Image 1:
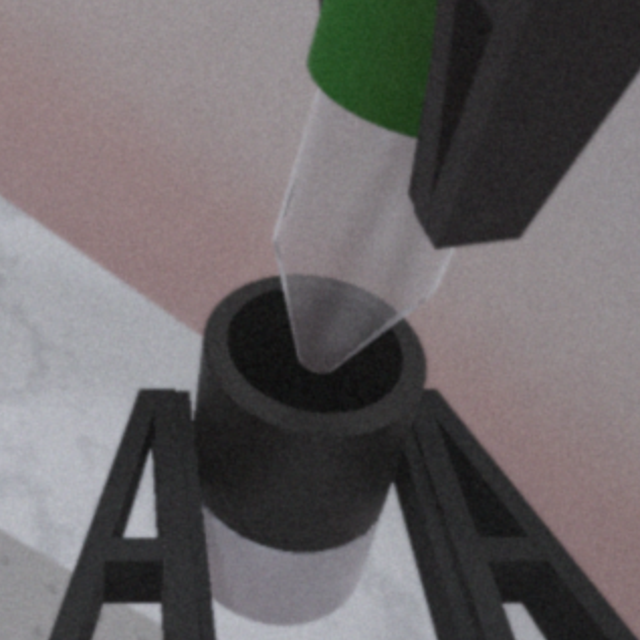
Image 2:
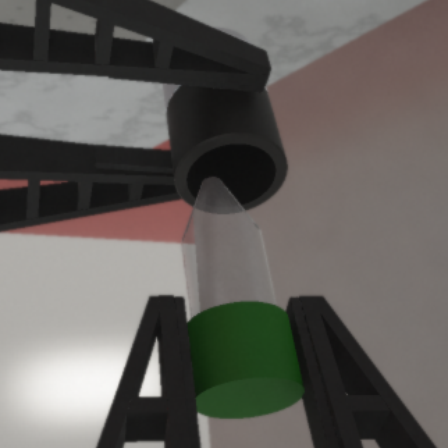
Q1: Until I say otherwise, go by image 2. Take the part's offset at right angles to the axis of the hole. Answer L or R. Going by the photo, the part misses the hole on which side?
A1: L
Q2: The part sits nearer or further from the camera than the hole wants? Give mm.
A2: Nearer, 2.5 mm.
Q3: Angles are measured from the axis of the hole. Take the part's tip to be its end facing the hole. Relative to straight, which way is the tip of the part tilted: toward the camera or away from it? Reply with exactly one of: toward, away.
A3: toward
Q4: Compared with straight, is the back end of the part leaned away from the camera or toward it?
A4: Away from the camera
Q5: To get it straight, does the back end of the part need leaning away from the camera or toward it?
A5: Toward the camera
